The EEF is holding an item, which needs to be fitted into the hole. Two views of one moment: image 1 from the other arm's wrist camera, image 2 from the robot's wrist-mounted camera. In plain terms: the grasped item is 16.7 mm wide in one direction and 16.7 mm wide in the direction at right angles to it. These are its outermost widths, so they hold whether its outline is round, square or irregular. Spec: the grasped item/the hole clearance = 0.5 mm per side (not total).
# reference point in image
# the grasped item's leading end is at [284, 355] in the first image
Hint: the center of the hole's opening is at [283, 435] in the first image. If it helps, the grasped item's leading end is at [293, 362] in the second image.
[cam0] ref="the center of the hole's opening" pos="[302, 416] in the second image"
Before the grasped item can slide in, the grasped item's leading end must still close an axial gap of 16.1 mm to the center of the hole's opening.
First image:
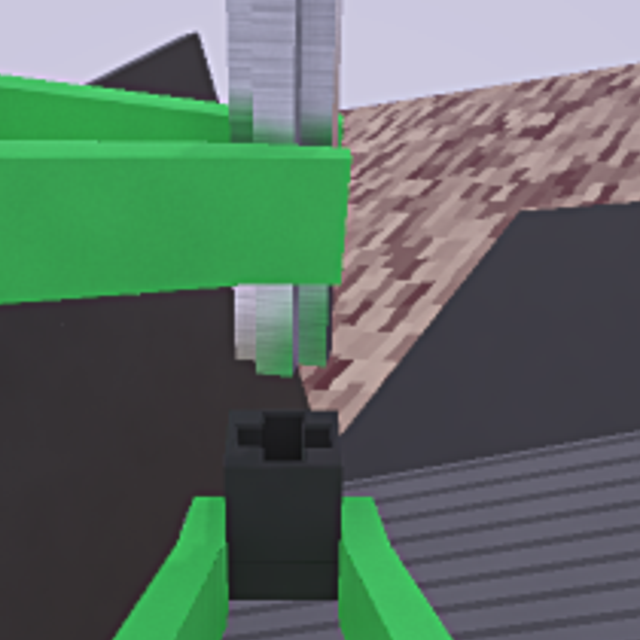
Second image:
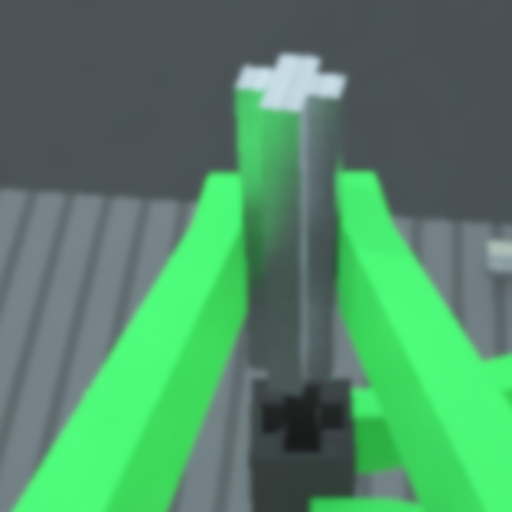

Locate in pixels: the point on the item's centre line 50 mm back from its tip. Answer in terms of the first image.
[284, 65]
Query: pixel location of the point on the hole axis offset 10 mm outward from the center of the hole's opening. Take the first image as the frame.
[283, 389]
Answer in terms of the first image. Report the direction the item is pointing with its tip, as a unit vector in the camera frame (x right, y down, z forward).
[0.00, 0.85, 0.53]
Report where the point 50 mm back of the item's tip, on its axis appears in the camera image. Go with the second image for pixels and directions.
[291, 158]
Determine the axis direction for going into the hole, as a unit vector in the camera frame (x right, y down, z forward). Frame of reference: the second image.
[0.02, 0.80, 0.60]
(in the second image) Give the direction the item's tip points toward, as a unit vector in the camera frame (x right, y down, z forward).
[0.02, 0.80, 0.60]
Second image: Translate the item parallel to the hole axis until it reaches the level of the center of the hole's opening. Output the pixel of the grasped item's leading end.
[293, 416]
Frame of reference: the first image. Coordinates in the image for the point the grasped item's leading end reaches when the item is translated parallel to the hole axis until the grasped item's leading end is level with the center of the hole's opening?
[283, 431]
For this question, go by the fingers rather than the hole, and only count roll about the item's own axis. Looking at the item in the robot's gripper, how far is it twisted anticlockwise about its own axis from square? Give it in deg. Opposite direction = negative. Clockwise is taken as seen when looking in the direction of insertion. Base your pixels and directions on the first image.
-12
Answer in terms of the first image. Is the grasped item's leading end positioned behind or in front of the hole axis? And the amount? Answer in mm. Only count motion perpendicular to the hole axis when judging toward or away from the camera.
behind, 2 mm
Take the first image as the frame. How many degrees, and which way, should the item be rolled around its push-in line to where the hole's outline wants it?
12° counterclockwise.
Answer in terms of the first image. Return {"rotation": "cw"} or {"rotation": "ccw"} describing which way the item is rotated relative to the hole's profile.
{"rotation": "cw"}
